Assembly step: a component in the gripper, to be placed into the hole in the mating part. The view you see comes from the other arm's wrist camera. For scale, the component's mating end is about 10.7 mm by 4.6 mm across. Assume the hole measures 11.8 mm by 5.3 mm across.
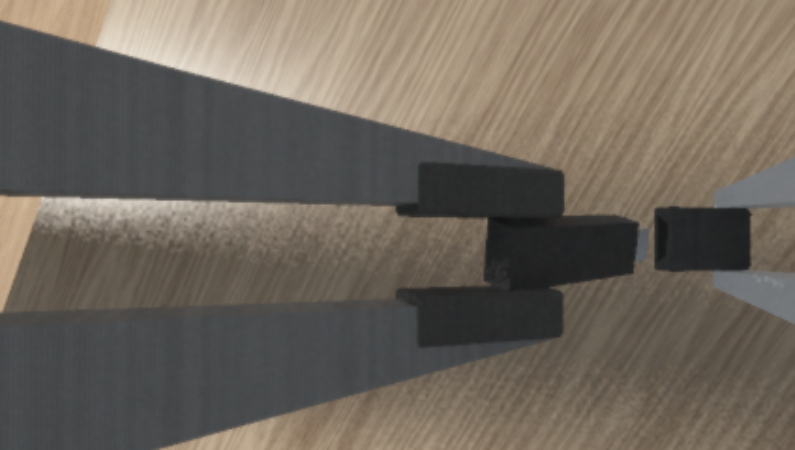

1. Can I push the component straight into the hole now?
No. Tilt the component's rear end 4° toward the top of the picture and 18° to the far side, pivoting on its tip. Turn it 14° counterclockwise, as seen from its rear end. Move the component 0.7 mm toward the top of the picture and 13.3 mm to the far side. Then slide it straight in.
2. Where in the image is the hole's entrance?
[661, 238]
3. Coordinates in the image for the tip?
[641, 242]
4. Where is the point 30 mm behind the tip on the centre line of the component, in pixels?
[526, 252]
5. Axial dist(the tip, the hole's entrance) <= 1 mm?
no
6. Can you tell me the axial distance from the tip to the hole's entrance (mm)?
11.7 mm
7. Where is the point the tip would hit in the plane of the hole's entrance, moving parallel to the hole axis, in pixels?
[688, 242]
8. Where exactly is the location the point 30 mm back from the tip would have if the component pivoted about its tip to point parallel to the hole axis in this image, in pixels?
[507, 241]
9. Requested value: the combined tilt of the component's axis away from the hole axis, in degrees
18°
